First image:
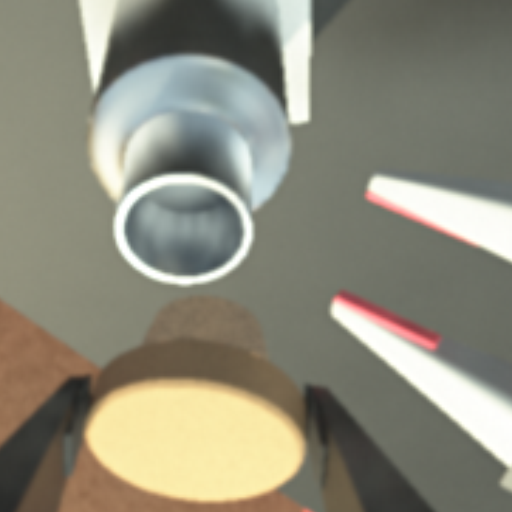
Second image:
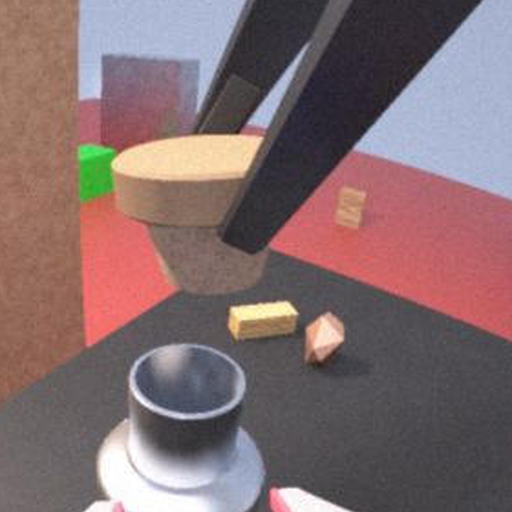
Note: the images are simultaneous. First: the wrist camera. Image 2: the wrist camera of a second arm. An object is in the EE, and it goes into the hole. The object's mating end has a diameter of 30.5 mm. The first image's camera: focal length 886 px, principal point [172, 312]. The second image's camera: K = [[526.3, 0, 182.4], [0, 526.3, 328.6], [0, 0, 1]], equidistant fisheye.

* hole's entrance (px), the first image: [183, 232]
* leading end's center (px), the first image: [207, 331]
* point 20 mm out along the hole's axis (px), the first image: [180, 285]
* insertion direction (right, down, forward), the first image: [0.05, -0.69, 0.73]
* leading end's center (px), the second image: [213, 272]
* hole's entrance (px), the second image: [187, 377]
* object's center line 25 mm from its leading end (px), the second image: [208, 171]
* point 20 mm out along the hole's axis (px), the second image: [192, 319]
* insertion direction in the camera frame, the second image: [-0.06, 0.83, 0.56]
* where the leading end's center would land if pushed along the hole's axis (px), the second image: [201, 391]
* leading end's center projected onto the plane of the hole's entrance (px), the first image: [210, 224]
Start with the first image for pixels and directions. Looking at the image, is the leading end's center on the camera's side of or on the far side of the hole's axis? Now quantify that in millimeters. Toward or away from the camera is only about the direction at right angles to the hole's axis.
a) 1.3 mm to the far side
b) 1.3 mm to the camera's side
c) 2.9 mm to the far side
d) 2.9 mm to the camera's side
d
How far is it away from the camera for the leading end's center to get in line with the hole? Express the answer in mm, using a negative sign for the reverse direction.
2.9
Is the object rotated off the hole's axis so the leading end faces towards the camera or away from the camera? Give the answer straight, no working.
towards
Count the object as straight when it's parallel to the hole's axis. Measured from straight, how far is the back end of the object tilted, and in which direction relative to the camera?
6°, away from the camera
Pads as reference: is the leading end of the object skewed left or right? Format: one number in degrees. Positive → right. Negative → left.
4
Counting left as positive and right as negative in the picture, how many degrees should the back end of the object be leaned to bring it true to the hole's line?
-4°
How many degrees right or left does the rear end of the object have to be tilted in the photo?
4° right.
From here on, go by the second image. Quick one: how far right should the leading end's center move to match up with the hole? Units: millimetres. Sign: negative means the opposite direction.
-4.3
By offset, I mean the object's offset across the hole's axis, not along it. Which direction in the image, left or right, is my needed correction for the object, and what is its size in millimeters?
Left, 4.3 mm
